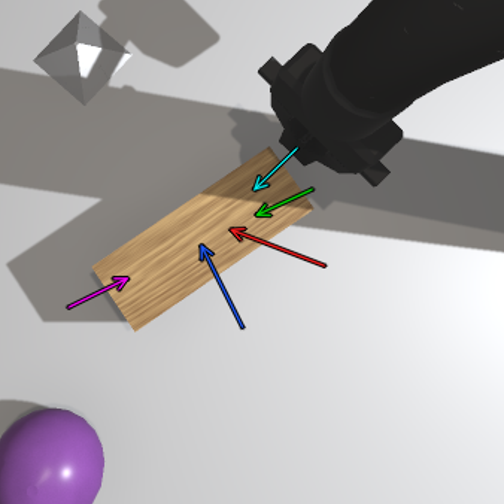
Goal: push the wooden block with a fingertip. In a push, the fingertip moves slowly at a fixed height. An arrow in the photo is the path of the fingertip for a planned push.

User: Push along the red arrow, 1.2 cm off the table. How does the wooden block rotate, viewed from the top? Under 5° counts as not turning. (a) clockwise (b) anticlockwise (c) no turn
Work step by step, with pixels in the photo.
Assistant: The push goes from (324, 265) to (231, 230).
In the photo, it goes mostly left.
The center of mass is at (200, 241).
The push's line passes above the center of mass.
Pushing left, above the center of mass, turns it counterclockwise.
Answer: b
